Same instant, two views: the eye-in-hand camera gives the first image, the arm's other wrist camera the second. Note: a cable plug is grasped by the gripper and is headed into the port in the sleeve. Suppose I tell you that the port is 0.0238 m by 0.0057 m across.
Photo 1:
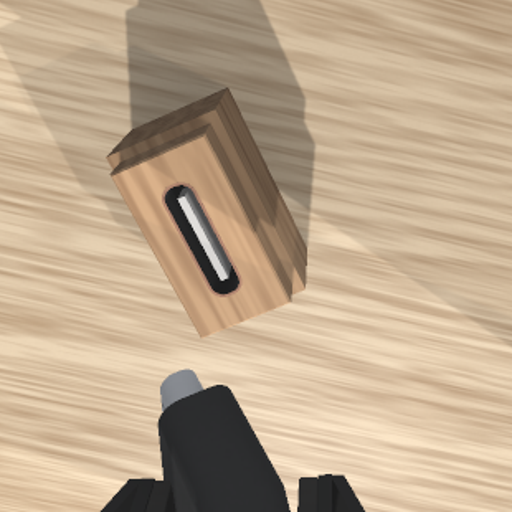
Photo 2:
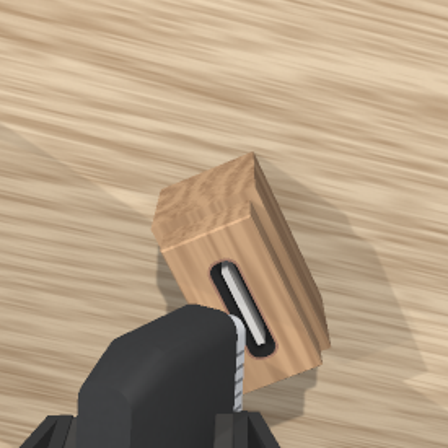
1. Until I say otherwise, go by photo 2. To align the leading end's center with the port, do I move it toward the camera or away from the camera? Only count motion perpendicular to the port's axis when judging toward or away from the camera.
Away
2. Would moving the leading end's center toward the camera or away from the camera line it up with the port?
Away
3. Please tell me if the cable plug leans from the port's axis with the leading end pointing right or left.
Right
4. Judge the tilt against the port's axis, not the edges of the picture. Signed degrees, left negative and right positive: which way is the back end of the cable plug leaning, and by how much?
-30°
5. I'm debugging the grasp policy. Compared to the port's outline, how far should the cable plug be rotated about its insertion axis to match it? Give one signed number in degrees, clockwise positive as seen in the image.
-23°
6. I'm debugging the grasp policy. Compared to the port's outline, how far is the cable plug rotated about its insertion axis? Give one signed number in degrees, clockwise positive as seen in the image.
23°
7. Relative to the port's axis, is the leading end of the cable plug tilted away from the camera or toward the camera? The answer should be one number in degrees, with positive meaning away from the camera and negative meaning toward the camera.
16
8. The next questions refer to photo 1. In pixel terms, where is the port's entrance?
(202,241)
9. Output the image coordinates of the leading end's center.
(181,425)
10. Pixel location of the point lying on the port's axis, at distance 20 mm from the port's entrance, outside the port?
(182,293)
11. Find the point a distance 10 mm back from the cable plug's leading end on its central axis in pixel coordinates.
(207,483)
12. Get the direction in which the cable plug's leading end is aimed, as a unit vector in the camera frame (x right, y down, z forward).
[-0.51, -0.46, 0.73]
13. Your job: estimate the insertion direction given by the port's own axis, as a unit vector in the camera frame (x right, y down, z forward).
[-0.01, -0.27, 0.96]
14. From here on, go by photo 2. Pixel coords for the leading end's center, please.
(228,392)
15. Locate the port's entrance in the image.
(243,310)
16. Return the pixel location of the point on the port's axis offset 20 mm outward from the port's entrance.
(243,378)
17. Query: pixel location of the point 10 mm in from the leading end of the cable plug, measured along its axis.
(189,420)
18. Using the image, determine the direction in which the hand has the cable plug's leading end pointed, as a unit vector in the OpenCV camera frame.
[0.49, 0.02, 0.87]
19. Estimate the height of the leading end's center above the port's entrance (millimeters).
37.3
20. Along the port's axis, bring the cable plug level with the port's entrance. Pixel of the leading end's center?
(231,259)
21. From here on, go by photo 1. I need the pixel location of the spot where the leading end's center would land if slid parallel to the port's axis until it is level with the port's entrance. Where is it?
(217,295)
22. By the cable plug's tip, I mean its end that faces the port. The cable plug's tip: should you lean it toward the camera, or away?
away
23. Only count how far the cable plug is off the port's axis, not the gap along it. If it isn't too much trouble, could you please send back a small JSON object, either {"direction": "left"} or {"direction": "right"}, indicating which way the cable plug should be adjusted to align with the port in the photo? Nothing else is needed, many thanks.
{"direction": "left"}
